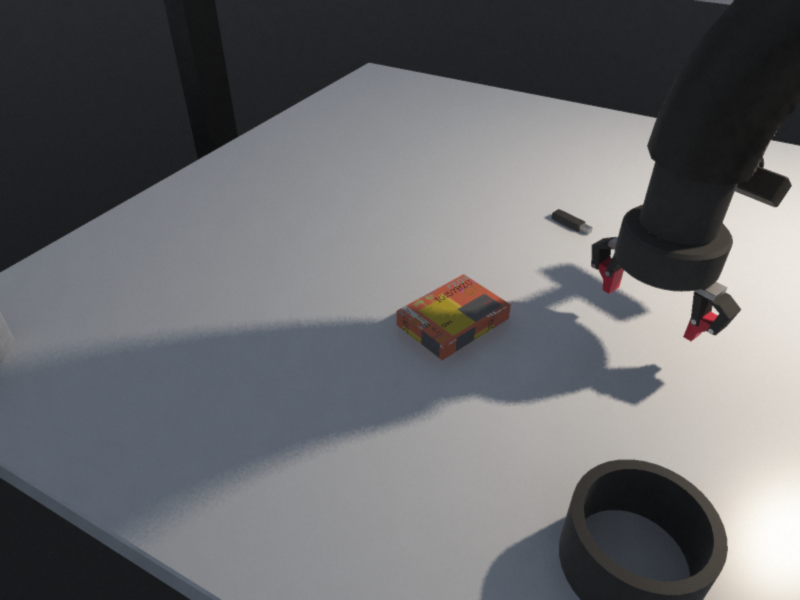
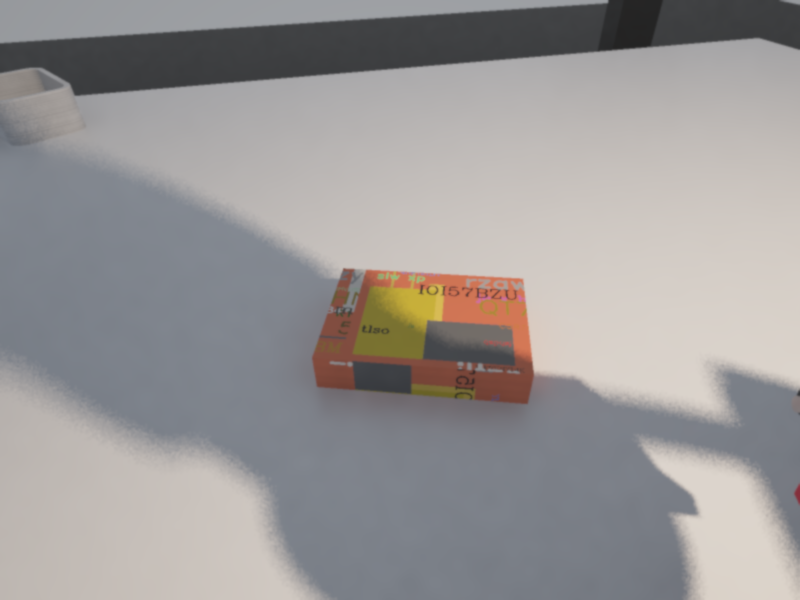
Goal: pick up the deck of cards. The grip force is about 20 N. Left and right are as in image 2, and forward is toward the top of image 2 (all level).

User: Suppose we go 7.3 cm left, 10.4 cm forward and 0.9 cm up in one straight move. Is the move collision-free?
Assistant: Yes
